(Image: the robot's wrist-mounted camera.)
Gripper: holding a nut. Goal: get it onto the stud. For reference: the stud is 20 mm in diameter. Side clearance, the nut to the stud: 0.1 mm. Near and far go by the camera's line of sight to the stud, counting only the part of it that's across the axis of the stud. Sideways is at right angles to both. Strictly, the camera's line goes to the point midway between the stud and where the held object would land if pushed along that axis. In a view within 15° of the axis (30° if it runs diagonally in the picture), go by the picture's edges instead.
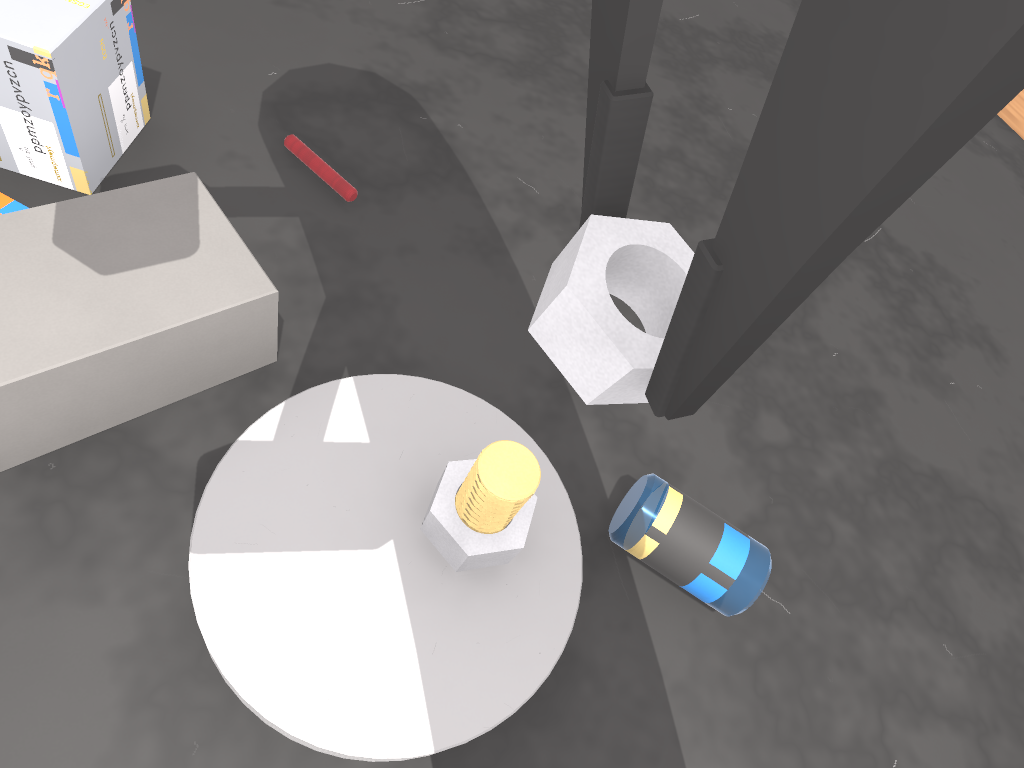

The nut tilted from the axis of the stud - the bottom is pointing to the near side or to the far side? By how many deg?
Far side, 3°
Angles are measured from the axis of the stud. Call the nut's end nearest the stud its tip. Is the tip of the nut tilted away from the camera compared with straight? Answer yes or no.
yes
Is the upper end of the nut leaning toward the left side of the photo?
No
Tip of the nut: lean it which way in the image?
Right
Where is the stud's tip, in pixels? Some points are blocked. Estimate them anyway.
[510, 468]
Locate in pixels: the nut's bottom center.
[606, 332]
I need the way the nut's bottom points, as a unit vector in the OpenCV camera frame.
[-0.38, 0.39, 0.84]
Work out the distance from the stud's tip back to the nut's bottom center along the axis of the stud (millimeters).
67 mm
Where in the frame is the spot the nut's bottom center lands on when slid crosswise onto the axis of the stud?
[606, 332]
